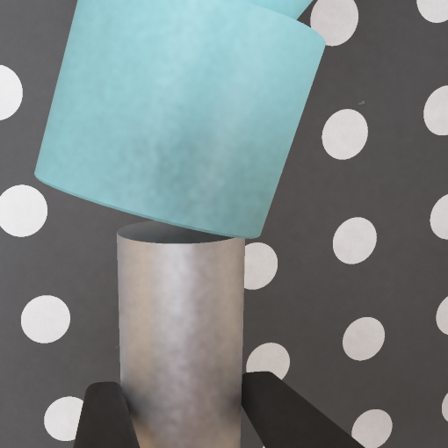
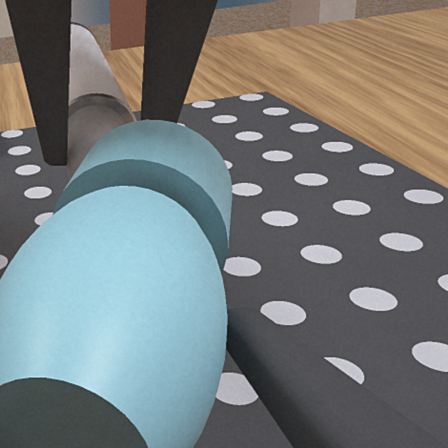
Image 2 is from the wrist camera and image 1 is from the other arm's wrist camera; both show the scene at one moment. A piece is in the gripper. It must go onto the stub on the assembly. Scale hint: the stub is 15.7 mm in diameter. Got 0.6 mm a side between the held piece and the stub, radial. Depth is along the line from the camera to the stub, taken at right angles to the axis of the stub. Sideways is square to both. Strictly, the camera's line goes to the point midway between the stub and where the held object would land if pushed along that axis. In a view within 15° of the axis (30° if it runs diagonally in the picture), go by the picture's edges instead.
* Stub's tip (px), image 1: [179, 230]
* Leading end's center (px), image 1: [144, 204]
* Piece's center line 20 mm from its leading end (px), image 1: [196, 26]
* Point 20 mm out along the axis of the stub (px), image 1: [179, 64]
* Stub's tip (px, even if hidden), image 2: [115, 205]
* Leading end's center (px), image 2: [152, 190]
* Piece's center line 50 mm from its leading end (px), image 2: [95, 353]
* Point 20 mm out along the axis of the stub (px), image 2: [131, 258]
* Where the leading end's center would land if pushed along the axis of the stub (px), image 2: [148, 180]
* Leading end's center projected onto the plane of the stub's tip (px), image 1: [144, 241]
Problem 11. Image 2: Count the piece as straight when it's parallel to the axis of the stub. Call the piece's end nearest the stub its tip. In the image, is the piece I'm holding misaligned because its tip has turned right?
Yes
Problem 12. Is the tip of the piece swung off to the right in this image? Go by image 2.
Yes.
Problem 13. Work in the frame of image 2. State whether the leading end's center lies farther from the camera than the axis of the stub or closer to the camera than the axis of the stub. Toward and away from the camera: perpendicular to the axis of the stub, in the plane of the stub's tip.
Closer
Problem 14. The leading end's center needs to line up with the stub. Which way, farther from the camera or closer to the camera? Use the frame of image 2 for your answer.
Farther
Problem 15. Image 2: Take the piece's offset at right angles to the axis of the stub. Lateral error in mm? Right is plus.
7.2 mm
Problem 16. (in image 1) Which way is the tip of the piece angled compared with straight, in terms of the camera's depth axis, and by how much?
Toward the camera, 4°
